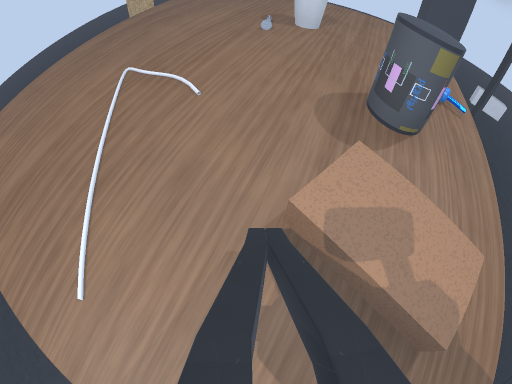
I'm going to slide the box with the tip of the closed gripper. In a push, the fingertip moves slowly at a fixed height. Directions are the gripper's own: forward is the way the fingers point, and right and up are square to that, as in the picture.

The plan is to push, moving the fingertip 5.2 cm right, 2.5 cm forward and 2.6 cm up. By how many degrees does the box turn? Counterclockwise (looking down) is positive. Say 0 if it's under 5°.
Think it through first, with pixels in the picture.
The push goes from (265, 237) to (339, 187).
In the picture, it goes mostly right.
The center of mass is at (396, 242).
The push's line passes above the center of mass.
Pushing right, above the center of mass, turns it clockwise.
Answer: -27

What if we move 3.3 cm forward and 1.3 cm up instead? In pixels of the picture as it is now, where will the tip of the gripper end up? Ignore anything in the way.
(262, 200)

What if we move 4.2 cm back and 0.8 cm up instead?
(272, 259)

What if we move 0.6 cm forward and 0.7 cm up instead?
(264, 222)

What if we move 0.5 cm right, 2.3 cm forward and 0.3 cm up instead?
(270, 219)

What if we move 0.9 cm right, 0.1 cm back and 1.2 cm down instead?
(279, 256)

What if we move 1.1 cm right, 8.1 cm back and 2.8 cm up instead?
(337, 259)
